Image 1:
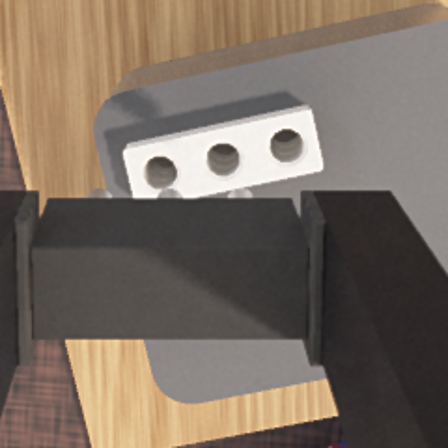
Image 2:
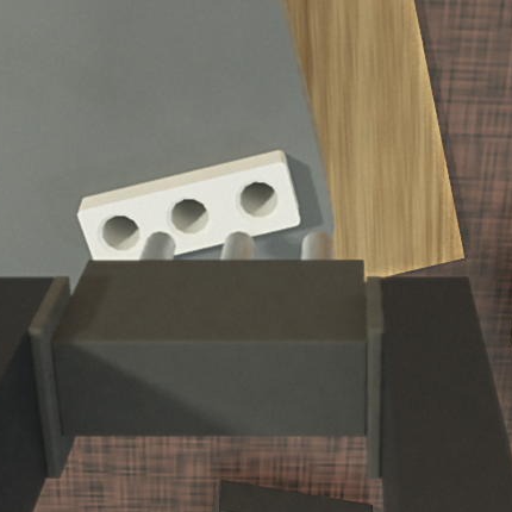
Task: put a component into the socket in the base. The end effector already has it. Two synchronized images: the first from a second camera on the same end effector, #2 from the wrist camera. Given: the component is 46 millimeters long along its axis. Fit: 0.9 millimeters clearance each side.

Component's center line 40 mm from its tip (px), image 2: [216, 366]

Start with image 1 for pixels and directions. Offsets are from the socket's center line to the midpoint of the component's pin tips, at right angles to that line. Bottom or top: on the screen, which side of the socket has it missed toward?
bottom

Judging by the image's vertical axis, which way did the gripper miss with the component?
Down
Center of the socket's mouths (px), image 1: [222, 160]
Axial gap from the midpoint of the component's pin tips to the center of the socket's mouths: 19.5 mm
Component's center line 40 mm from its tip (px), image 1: [169, 279]
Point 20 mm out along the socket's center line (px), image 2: [184, 267]

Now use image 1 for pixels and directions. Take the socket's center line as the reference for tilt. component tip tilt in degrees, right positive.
-3.7

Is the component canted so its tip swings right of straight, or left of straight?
Left
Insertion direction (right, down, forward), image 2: [-0.06, -0.48, 0.88]

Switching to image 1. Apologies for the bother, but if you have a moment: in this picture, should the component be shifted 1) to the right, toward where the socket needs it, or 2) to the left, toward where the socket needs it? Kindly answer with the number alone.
1

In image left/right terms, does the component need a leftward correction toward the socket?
No
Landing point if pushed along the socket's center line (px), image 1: [176, 176]

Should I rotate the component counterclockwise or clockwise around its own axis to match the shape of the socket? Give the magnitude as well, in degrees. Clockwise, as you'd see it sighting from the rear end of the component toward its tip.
Counterclockwise, 13.1°
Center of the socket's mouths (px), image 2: [189, 218]
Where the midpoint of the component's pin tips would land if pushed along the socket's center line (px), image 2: [240, 198]
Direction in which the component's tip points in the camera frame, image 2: [0.00, -0.45, 0.89]
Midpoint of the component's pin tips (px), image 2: [239, 245]
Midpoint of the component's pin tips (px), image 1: [169, 201]

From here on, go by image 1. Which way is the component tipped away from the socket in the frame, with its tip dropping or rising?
rising

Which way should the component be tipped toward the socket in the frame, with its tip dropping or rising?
dropping
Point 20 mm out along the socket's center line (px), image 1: [220, 184]

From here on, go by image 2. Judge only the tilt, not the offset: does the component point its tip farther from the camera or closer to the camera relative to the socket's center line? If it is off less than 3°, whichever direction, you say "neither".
neither
